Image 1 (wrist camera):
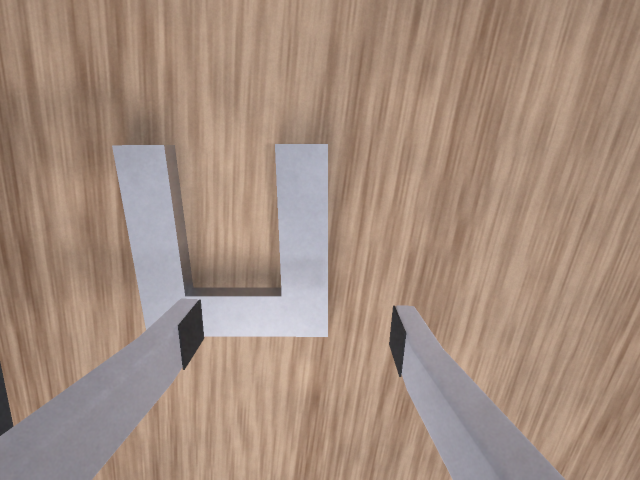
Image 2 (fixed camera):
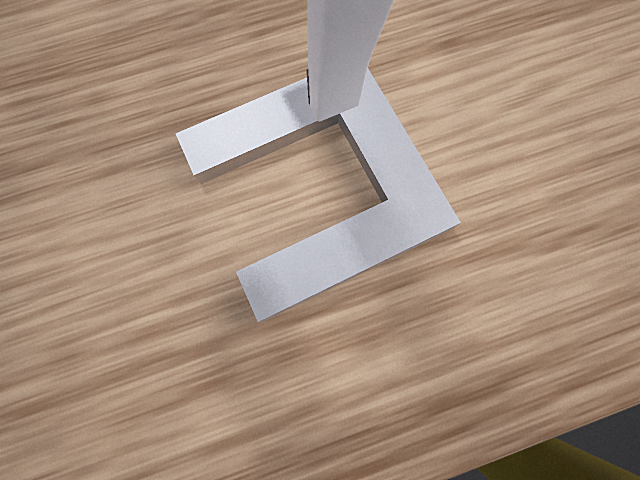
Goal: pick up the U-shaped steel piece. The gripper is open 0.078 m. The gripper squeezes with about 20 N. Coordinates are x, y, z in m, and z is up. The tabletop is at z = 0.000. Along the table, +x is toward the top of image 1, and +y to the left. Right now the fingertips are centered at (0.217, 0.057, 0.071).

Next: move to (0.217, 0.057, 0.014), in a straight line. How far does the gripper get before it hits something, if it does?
All the way

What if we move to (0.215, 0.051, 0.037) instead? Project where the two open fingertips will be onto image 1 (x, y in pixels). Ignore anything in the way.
(239, 288) and (389, 293)

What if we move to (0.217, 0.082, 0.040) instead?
(176, 286) and (328, 291)
